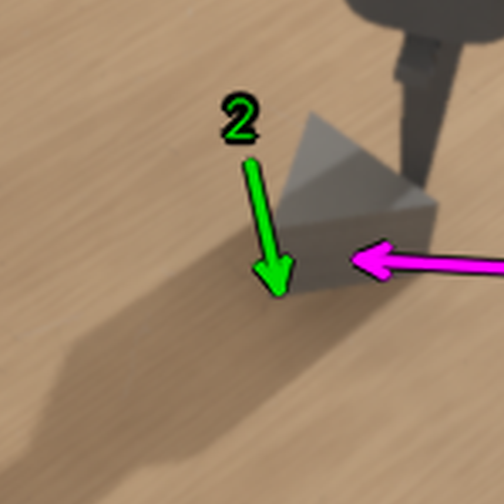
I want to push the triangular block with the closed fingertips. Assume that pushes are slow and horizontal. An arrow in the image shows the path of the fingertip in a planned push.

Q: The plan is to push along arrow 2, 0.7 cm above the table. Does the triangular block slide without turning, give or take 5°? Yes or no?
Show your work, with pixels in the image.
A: The push goes from (250, 163) to (278, 289).
In the image, it goes mostly down.
The center of mass is at (336, 217). Projected to the push's height, it's at (333, 241).
The push's line passes left of the center of mass.
Pushing down, left of the center of mass, turns it counterclockwise.
Answer: No
